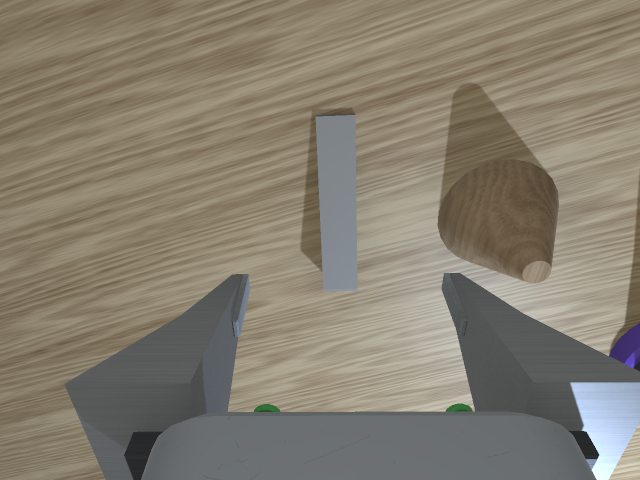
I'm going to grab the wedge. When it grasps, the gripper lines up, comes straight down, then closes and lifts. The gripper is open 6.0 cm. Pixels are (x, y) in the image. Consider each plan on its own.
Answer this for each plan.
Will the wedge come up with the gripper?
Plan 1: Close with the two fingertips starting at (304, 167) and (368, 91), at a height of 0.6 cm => No
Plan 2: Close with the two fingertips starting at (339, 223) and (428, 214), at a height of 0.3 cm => No
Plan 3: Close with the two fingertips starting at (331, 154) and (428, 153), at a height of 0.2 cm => No
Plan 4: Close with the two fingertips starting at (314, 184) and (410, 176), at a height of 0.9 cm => No
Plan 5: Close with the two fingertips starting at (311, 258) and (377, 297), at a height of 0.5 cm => No
